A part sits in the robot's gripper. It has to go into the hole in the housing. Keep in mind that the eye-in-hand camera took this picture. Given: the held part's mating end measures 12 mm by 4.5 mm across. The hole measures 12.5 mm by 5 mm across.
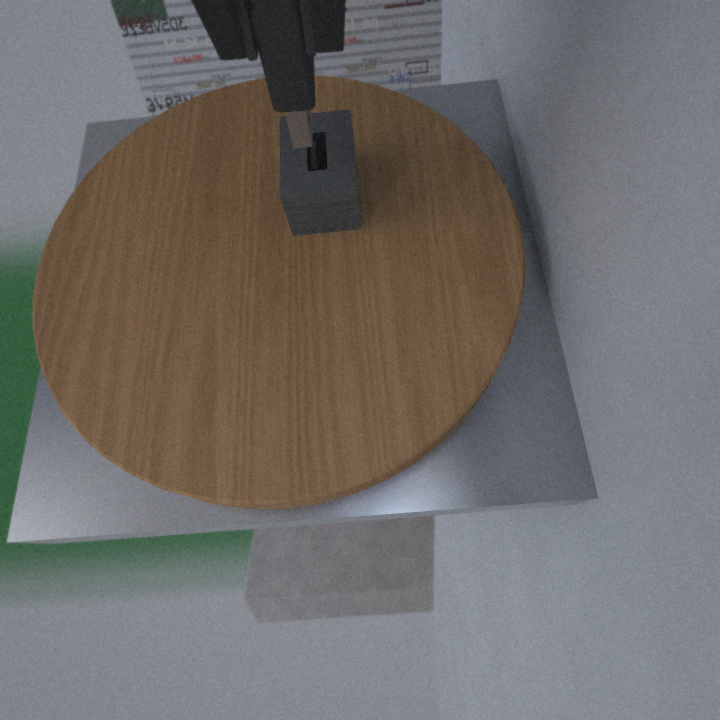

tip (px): [302, 127]
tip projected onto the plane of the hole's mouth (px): [309, 158]
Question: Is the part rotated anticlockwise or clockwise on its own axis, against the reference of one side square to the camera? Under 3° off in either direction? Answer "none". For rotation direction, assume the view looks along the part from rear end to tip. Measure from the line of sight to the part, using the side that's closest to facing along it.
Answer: clockwise
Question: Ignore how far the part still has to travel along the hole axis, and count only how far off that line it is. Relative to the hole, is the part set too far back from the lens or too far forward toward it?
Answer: Too far forward toward the lens, 1.9 mm.
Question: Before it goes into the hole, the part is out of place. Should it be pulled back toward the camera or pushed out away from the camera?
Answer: Pushed out
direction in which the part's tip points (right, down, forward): [0.04, 0.32, 0.95]
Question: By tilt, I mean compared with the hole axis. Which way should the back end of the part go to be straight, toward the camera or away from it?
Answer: Away from the camera, by 3°.
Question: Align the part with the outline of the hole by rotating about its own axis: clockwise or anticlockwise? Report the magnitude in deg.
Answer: anticlockwise, 1°
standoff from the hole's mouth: 9.5 mm
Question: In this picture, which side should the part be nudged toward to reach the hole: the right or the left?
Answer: It should be nudged toward the right.
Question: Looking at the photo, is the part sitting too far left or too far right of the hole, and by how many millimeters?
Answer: Too far left, 2.2 mm
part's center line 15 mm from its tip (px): [291, 70]
